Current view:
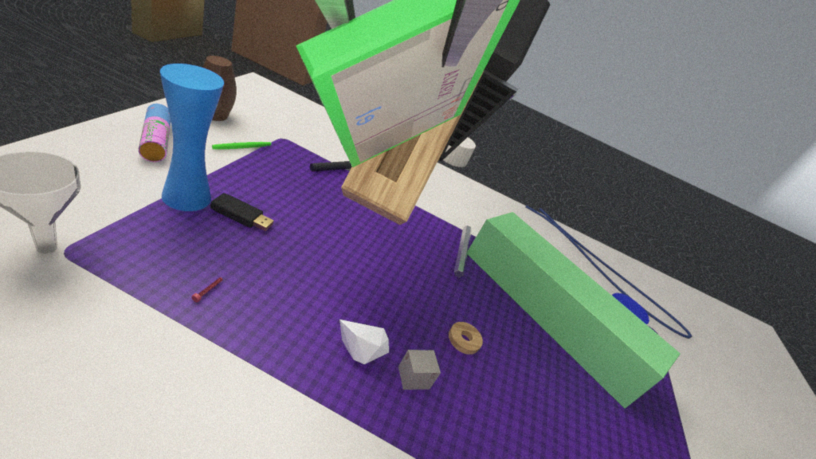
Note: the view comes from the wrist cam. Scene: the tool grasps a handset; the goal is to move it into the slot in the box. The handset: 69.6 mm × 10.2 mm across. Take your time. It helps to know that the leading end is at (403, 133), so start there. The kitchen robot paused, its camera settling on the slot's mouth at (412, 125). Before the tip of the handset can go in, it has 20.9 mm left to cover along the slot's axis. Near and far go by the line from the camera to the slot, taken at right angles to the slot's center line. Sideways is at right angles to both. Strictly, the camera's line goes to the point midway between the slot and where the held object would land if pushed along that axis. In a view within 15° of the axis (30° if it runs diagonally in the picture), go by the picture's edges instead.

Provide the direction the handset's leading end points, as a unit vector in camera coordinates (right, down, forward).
[-0.04, 0.05, 1.00]
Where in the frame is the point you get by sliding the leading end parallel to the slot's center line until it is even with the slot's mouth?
(399, 142)
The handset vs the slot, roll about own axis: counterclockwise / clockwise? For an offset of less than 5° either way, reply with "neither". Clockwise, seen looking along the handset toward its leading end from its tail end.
clockwise
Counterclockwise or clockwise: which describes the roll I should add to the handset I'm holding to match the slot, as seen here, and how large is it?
Counterclockwise, 36.1°.
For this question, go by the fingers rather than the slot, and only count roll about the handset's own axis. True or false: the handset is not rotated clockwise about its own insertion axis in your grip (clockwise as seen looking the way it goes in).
True
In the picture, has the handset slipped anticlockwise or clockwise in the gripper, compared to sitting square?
anticlockwise
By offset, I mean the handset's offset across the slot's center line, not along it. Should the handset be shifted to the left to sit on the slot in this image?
No
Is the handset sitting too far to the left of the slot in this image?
Yes
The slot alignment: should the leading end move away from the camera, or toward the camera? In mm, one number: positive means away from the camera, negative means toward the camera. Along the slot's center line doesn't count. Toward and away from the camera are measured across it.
14
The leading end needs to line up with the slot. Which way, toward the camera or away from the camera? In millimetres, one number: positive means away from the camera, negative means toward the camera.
14
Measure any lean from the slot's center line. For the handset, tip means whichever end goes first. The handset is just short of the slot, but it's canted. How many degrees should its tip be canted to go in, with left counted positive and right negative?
+4.5°
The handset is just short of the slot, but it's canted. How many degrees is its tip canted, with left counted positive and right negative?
-4.5°
